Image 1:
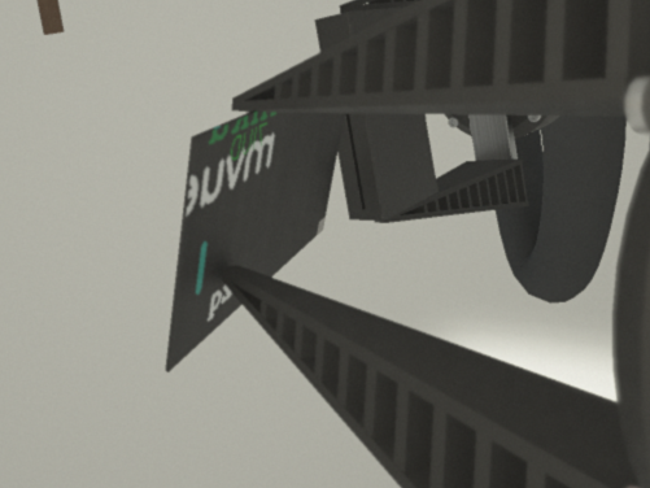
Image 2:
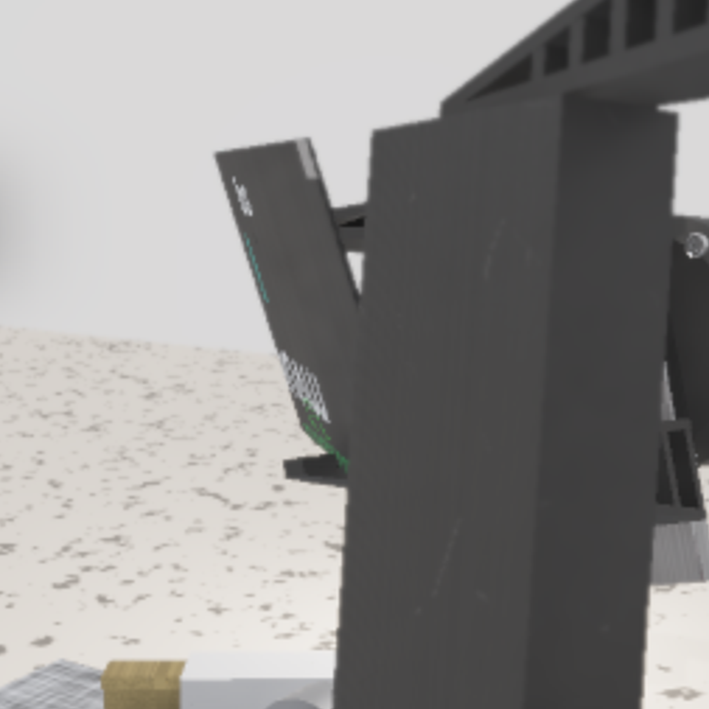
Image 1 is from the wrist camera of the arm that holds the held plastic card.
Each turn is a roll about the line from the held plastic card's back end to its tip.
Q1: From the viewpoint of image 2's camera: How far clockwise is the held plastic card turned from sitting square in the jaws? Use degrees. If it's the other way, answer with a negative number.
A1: -13
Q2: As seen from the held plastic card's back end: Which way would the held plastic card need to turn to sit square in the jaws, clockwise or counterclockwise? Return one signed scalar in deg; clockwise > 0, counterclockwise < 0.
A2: -13
